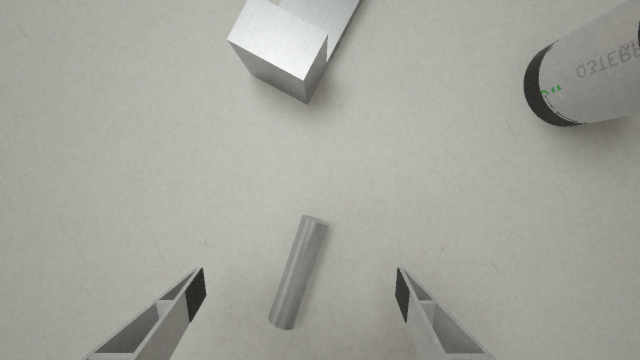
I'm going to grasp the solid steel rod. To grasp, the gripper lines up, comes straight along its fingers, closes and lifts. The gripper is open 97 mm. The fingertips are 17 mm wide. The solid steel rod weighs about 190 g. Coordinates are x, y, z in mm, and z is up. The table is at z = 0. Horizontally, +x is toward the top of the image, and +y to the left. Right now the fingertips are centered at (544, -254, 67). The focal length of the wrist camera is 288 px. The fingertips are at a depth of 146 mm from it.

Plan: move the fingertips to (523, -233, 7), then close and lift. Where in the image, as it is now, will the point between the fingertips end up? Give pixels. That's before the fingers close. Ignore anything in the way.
(277, 280)

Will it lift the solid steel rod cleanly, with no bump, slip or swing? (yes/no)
yes
